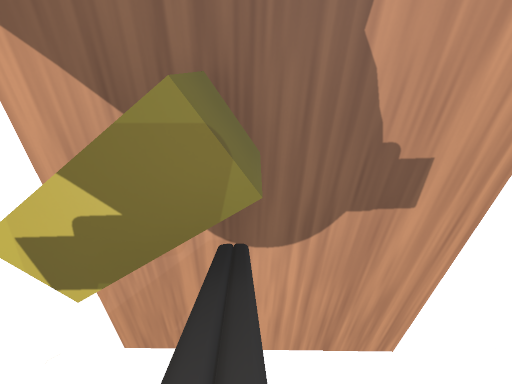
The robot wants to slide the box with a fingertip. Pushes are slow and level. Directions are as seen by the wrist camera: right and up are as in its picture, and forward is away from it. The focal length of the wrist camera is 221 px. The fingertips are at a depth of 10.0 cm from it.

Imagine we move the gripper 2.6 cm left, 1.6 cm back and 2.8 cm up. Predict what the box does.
It slides, and turns counterclockwise by about 10° (seen from above).

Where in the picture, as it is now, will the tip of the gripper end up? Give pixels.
(161, 183)

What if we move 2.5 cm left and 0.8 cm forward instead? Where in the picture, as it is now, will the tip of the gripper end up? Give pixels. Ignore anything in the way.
(183, 243)

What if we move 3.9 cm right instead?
(321, 247)

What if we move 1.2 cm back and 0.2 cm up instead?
(230, 249)
